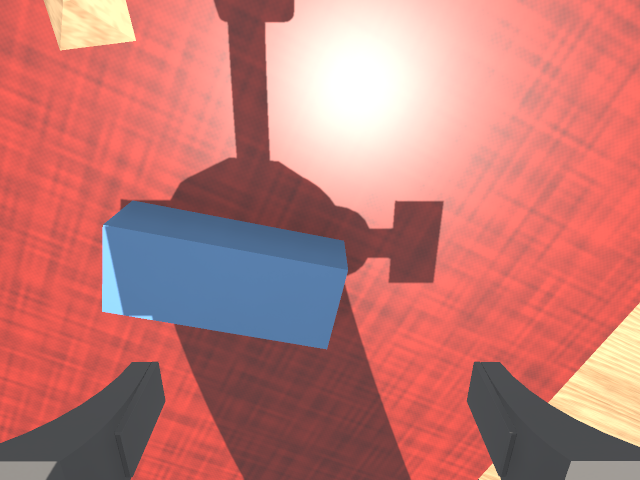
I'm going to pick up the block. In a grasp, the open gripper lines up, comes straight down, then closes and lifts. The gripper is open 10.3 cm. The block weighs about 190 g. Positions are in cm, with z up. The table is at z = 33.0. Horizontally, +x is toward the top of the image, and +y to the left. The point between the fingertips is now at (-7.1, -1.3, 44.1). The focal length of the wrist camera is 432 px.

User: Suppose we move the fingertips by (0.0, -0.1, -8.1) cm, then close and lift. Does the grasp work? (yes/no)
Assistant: no

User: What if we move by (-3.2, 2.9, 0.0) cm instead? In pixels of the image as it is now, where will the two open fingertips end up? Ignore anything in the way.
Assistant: (95, 449) and (378, 449)

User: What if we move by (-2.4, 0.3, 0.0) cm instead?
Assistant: (163, 434) and (451, 434)

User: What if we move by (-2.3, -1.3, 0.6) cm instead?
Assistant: (205, 445) and (504, 445)

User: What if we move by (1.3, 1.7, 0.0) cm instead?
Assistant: (105, 349) and (424, 349)

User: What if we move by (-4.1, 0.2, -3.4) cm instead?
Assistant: (196, 400) and (427, 400)

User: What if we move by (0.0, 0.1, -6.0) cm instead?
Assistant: (202, 289) and (424, 289)

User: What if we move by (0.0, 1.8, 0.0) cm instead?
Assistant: (107, 381) and (414, 381)
